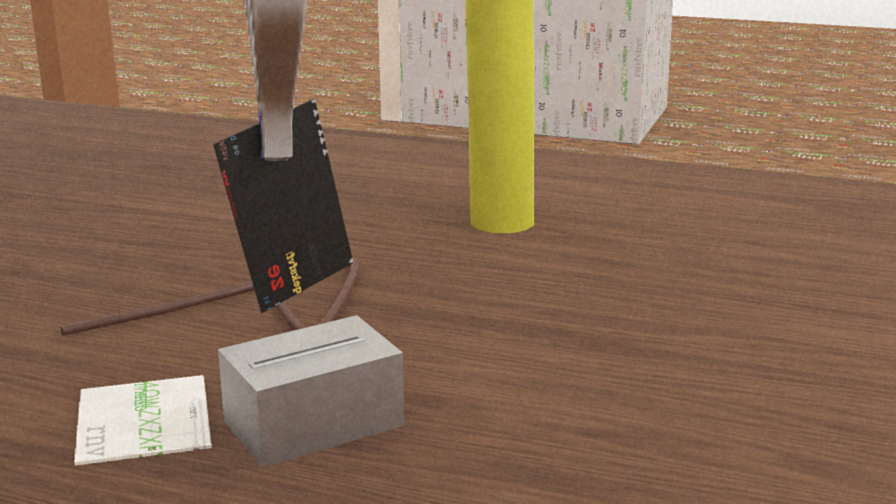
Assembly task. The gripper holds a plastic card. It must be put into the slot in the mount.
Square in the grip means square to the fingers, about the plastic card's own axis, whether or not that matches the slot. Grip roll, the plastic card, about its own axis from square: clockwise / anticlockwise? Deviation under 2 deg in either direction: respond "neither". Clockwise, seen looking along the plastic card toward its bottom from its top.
Anticlockwise
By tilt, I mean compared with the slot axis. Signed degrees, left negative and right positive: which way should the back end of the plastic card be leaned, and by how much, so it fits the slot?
+10°
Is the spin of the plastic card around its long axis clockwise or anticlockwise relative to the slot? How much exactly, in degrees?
10 deg anticlockwise
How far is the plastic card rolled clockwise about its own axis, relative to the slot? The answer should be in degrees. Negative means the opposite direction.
-10
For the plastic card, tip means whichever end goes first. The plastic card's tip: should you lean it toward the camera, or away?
toward
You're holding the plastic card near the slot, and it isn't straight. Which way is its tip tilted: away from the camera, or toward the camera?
away
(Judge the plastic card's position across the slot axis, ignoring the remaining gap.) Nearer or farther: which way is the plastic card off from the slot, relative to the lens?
Nearer
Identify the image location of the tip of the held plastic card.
[308, 287]
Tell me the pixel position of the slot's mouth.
[307, 350]
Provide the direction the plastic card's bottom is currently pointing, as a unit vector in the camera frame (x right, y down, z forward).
[0.17, 0.86, 0.47]
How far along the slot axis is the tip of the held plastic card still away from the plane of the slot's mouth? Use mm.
35 mm
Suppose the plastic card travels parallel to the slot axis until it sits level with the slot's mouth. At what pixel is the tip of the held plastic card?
[312, 353]
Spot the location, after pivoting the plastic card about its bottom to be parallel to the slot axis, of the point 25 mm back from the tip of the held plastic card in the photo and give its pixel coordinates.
[305, 238]
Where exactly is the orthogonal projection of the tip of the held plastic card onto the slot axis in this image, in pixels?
[303, 284]
